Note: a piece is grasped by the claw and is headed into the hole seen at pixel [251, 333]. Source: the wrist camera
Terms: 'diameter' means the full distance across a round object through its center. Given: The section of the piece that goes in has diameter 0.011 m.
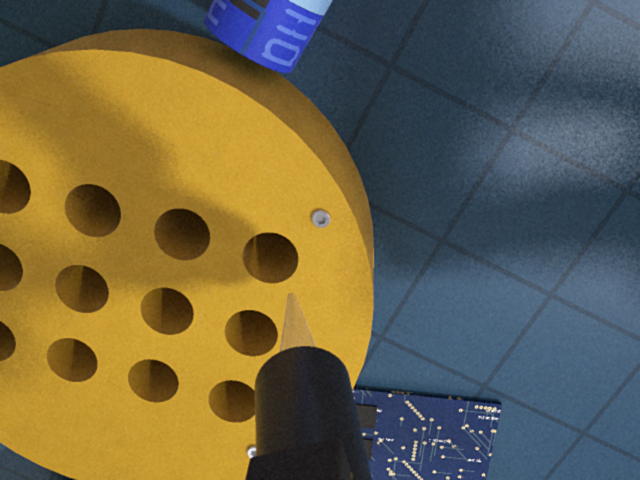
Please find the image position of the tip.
(291, 296)

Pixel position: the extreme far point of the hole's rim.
(245, 355)

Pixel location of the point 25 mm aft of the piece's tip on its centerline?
(298, 353)

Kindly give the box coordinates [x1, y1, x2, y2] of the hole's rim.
[224, 309, 277, 356]

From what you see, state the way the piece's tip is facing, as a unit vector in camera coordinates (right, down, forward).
[-0.10, -0.43, 0.90]

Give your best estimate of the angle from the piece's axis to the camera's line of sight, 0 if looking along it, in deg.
30

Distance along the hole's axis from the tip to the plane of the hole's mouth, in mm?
8.7 mm

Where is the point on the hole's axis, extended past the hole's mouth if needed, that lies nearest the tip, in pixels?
(245, 350)

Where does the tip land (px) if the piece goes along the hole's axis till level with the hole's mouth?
(295, 280)

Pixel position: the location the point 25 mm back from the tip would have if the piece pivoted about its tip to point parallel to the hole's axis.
(279, 350)

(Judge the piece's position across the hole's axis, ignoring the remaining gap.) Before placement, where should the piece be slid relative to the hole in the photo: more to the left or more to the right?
It should be slid more to the left.

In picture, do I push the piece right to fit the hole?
No

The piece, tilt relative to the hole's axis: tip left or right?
left

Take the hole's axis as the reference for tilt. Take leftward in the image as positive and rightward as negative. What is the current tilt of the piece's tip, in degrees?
10°

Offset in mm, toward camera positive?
18.9 mm
